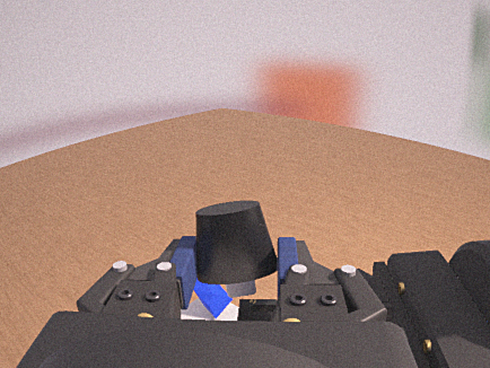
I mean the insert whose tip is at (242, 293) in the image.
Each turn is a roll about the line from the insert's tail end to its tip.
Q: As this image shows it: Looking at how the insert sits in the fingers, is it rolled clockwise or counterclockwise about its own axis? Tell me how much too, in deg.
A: counterclockwise, 8 deg

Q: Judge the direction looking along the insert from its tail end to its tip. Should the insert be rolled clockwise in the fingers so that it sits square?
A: yes

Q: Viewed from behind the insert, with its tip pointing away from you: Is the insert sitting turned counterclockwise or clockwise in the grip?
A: counterclockwise
